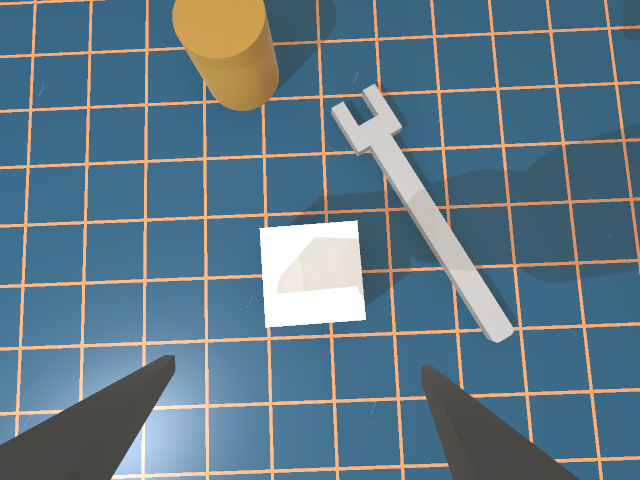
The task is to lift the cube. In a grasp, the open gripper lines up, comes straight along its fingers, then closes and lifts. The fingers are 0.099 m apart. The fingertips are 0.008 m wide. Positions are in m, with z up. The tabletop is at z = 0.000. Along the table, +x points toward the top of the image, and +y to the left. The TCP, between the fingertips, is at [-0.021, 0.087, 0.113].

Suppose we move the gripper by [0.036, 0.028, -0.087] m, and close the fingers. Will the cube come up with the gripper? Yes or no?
No

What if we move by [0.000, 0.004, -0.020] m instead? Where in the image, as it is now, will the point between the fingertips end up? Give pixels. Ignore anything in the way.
[292, 358]

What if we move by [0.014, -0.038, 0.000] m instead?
[392, 331]
